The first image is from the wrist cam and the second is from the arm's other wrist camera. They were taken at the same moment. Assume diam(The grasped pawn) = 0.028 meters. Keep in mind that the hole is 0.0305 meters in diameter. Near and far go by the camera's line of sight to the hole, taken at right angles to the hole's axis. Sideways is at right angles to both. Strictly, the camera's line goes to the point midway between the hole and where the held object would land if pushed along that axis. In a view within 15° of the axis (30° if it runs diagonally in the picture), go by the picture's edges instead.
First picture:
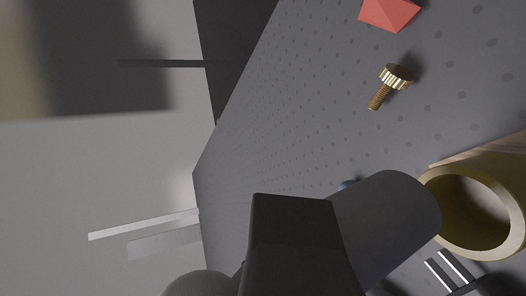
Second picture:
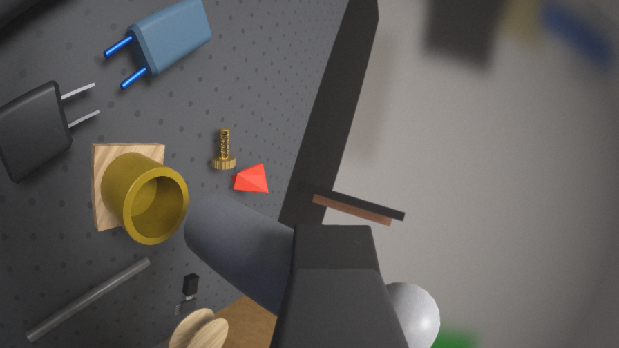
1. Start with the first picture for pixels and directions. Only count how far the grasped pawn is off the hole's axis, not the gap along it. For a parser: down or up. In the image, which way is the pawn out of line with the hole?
up
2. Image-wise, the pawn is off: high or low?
High
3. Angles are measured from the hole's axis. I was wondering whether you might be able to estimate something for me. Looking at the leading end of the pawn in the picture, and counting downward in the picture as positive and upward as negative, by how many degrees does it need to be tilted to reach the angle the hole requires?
+9°
